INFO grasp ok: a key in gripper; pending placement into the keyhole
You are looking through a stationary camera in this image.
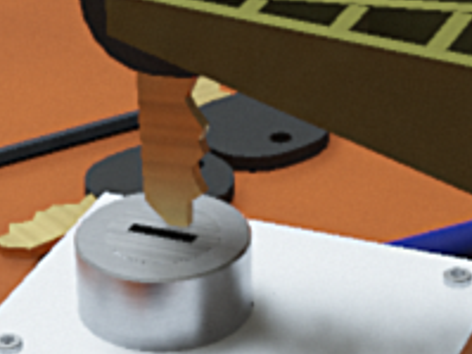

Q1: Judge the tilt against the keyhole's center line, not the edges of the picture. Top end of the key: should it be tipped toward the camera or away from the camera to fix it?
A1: toward
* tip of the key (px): (180,223)
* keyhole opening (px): (162,233)
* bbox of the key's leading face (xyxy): [167, 218, 193, 227]
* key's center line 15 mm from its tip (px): (174,112)
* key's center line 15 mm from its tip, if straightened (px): (177,117)
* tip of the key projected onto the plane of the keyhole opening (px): (181,231)
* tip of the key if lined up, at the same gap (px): (162,224)
